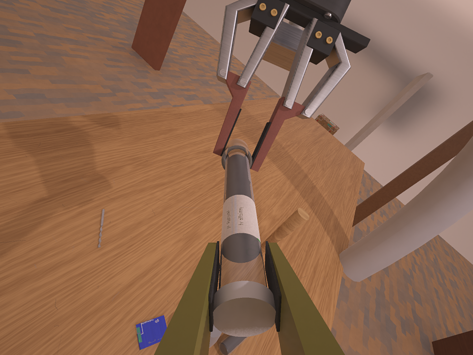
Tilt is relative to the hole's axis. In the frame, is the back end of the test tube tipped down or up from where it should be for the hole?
down

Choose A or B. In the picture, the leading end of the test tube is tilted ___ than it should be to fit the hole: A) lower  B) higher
B
